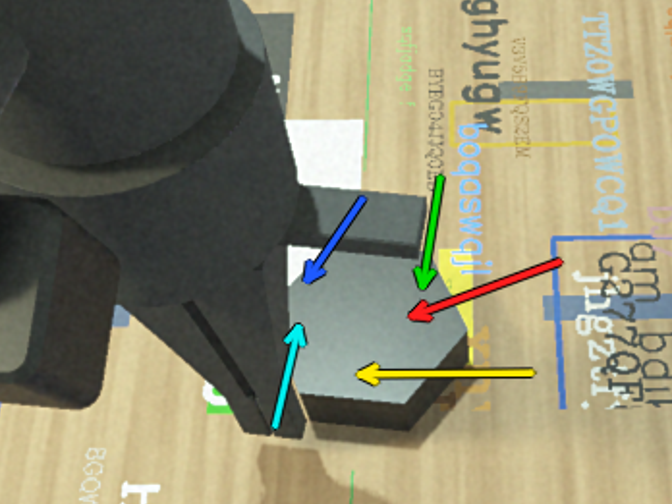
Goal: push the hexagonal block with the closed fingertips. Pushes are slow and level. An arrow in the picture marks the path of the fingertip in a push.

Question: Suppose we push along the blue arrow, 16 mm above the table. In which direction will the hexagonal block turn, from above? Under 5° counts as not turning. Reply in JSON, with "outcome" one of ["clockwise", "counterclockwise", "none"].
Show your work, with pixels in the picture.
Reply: The push goes from [362, 198] to [307, 279].
In the picture, it goes mostly down.
The center of mass is at [369, 336]. Projected to the push's height, it's at [368, 330].
The push's line passes left of the center of mass.
Pushing down, left of the center of mass, turns it counterclockwise.
Answer: {"outcome": "counterclockwise"}
